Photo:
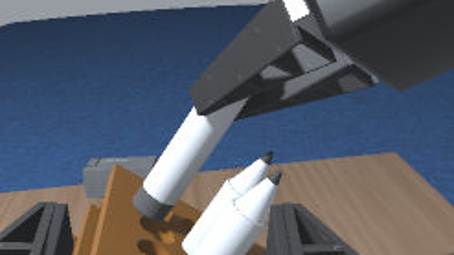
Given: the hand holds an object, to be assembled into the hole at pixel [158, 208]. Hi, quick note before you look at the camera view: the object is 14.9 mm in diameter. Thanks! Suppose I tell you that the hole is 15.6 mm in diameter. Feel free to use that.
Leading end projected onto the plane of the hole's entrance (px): [146, 212]
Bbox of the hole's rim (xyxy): [141, 196, 174, 221]
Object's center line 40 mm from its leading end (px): [203, 128]
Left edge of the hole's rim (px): [142, 198]
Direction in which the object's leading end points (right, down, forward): [-0.53, 0.78, 0.34]
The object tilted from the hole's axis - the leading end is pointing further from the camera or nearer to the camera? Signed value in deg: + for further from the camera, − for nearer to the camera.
0
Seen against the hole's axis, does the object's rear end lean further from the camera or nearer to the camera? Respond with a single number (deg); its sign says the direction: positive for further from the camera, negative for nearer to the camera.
0
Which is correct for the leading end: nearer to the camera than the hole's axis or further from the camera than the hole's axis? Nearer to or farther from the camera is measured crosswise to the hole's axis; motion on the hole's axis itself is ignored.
Nearer
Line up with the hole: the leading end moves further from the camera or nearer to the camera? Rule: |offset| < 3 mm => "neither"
Further
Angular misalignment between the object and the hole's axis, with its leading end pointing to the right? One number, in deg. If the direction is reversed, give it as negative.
0
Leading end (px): [147, 211]
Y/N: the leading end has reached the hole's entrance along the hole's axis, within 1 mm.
Yes
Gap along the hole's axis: 0.7 mm
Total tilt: 0°
